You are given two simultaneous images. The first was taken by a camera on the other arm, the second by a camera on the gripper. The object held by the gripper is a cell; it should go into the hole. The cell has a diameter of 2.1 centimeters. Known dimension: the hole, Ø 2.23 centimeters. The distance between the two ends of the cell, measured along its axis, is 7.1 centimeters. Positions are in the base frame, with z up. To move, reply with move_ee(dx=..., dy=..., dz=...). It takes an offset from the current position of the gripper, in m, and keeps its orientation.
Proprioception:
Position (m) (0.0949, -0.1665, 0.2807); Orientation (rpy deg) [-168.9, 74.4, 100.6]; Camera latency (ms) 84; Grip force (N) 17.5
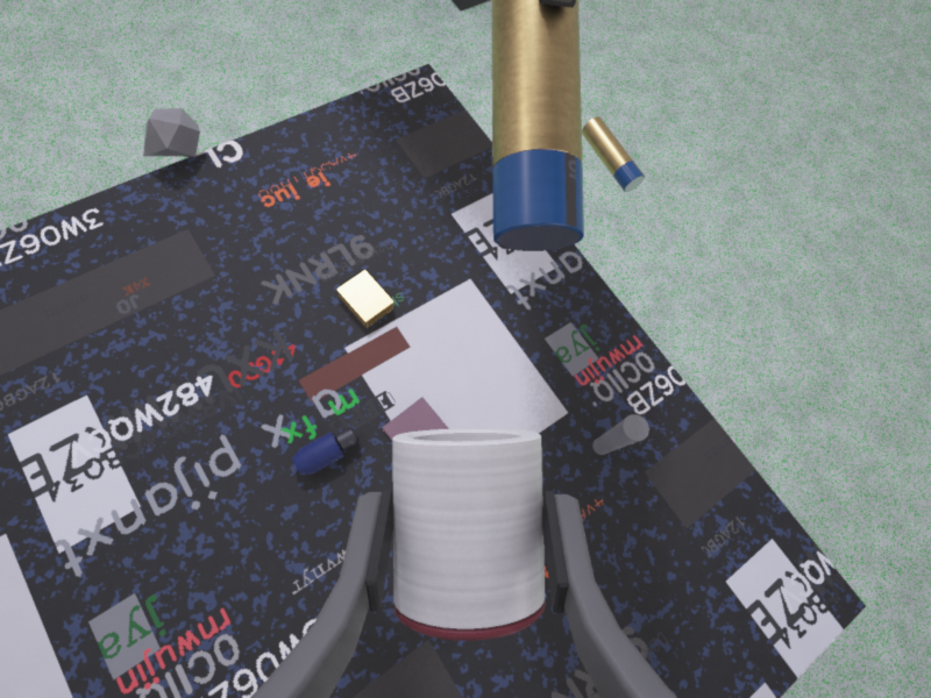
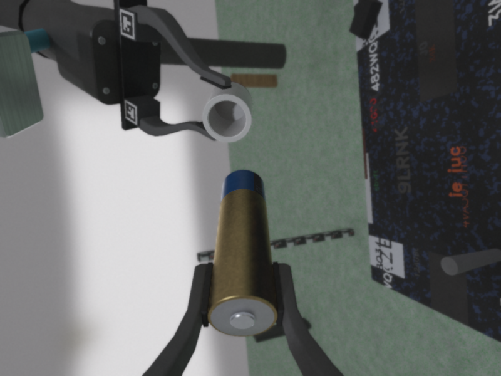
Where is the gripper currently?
(0.0949, -0.1665, 0.2807)

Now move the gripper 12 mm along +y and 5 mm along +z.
move_ee(dx=0.0000, dy=0.0120, dz=0.0050)

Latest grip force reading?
17.5 N
